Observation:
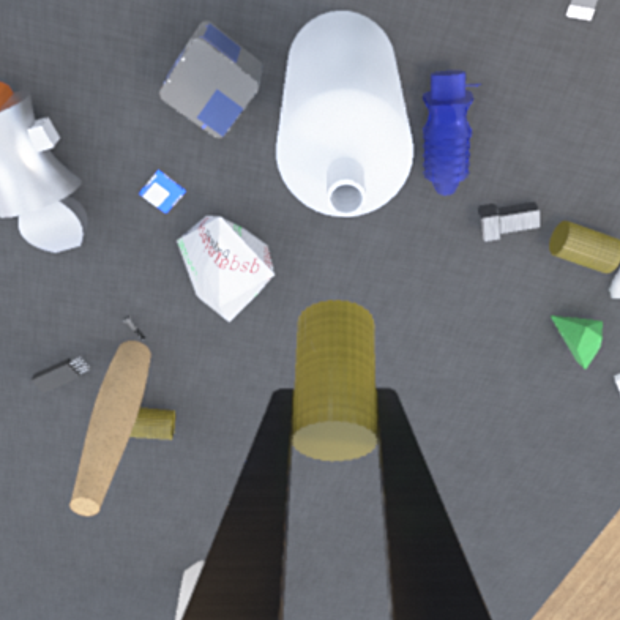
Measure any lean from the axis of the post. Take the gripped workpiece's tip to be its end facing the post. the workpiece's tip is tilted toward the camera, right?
yes
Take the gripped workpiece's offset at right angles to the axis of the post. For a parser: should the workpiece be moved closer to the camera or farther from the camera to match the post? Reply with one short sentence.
It should be moved farther from the camera.
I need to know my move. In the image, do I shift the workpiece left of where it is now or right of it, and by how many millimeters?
Right of it, 3.6 mm
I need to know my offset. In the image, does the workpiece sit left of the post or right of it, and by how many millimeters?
Left of it, 3.6 mm
